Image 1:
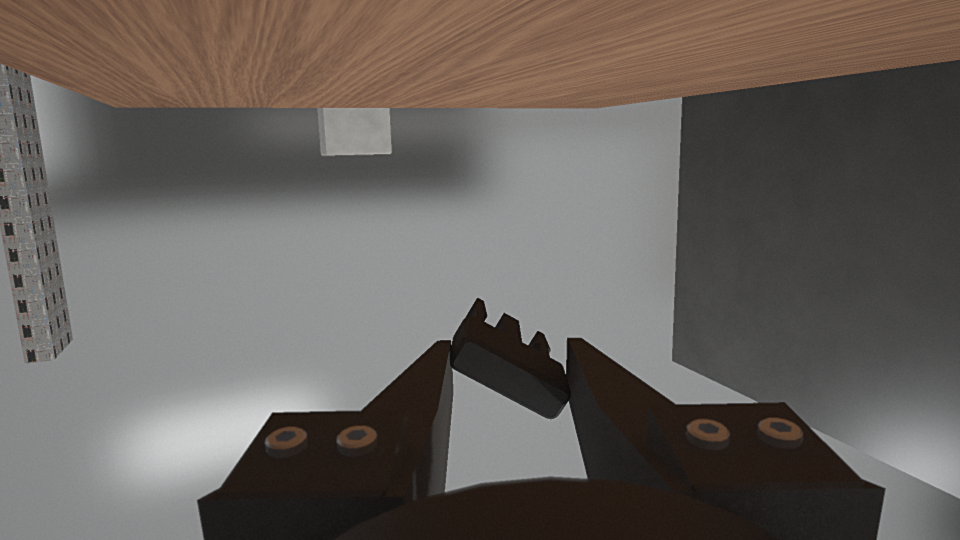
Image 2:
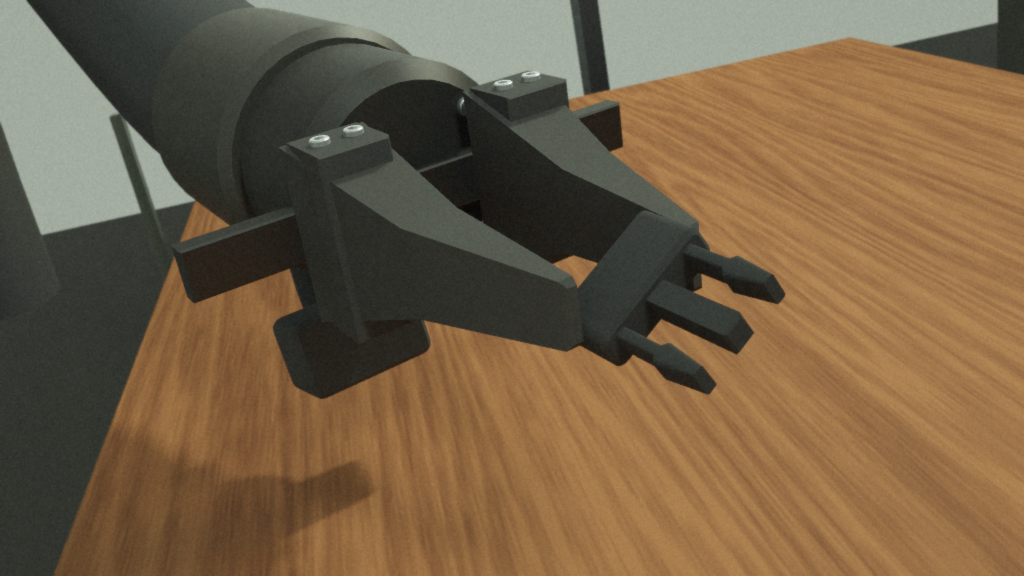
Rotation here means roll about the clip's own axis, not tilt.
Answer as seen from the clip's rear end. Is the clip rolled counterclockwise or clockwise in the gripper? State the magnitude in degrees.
Clockwise, 31°
